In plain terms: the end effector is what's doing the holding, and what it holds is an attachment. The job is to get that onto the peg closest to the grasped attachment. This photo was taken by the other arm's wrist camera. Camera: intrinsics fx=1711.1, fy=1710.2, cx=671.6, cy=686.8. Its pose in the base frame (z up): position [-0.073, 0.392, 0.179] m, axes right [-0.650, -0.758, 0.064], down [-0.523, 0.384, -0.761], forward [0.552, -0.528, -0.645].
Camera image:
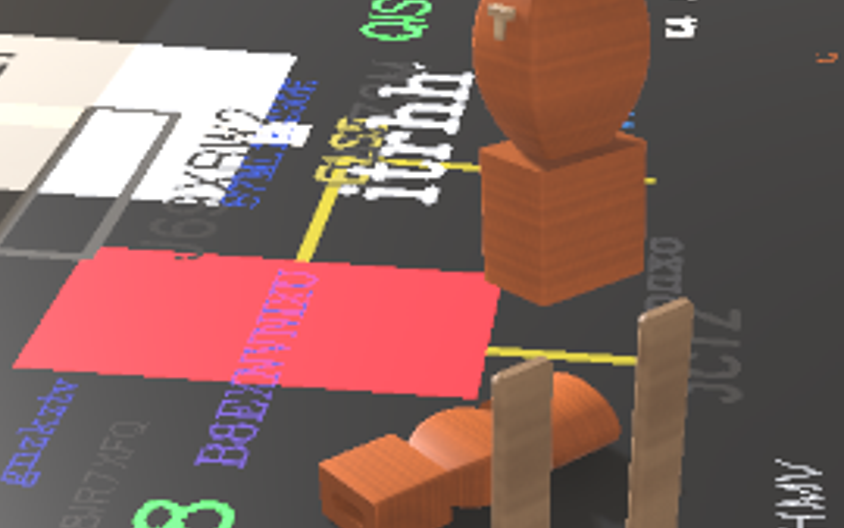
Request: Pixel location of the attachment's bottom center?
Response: (565, 276)

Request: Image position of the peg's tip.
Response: (522, 366)

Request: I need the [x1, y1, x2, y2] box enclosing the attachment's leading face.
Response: [481, 247, 647, 308]

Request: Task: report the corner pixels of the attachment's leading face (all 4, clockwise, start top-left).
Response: (481, 281), (585, 247), (647, 271), (543, 308)

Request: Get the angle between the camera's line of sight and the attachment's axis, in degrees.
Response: 68.3

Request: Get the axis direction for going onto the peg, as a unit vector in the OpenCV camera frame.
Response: [-0.06, 0.76, 0.65]

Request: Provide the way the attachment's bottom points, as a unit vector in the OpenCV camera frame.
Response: [-0.03, 0.82, 0.57]

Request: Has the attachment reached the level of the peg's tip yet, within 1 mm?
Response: No

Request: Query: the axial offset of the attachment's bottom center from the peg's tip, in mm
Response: 10.0

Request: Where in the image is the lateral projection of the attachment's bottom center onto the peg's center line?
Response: (523, 293)

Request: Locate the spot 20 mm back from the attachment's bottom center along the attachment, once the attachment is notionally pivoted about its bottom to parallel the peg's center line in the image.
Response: (569, 116)

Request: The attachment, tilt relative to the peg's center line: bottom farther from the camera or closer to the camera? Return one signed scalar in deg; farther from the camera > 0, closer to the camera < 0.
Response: -5.3

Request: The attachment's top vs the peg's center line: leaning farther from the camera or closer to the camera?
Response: Farther

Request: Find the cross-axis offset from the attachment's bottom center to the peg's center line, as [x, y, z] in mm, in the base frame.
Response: [-0.6, 6.8, 0.0]

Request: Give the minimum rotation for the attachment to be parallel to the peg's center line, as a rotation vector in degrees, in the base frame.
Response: [-2, -5, 0]

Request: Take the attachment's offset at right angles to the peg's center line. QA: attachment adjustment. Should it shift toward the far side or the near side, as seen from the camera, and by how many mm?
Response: Near side, 4.6 mm

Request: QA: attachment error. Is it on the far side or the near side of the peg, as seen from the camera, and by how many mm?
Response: Far side, 4.6 mm

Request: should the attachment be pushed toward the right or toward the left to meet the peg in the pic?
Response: toward the left

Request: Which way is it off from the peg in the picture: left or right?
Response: Right

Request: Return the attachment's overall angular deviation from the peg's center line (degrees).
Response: 5.6
